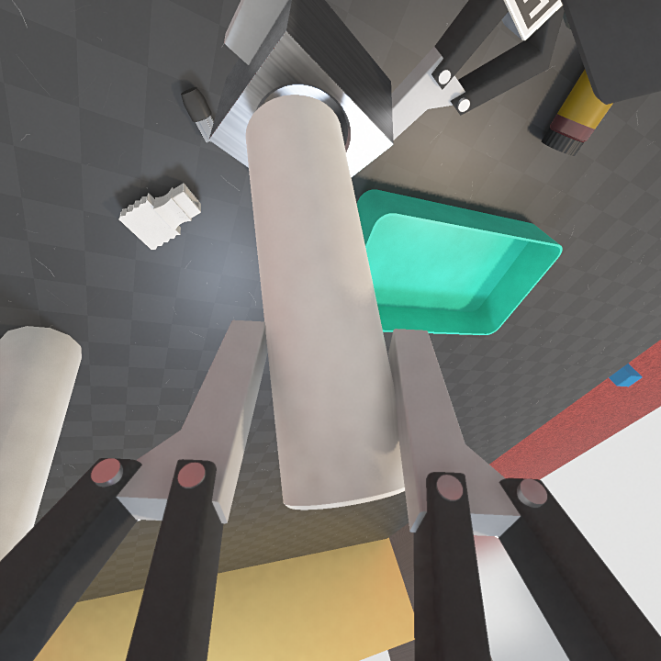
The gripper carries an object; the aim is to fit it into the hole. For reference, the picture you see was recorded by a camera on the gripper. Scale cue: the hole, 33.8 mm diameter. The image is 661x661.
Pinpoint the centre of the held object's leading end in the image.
(294, 139)
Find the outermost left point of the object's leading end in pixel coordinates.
(245, 137)
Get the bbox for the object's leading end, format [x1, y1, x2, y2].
[245, 94, 340, 174]
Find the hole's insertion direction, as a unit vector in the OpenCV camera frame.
[0.04, -0.91, 0.42]
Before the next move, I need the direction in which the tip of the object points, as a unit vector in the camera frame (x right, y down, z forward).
[-0.15, -0.94, 0.29]
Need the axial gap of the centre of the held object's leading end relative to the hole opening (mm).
10.3
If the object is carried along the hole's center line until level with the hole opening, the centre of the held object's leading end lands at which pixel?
(297, 120)
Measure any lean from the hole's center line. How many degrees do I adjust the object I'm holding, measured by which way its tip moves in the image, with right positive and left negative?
13°
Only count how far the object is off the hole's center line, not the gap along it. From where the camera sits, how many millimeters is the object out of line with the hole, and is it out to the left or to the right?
2.8 mm, to the left
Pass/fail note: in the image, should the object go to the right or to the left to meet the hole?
To the right
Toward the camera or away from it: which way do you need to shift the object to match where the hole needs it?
Away
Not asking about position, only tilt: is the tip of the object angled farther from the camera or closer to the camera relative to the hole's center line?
Closer
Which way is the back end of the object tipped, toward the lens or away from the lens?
Away from the lens
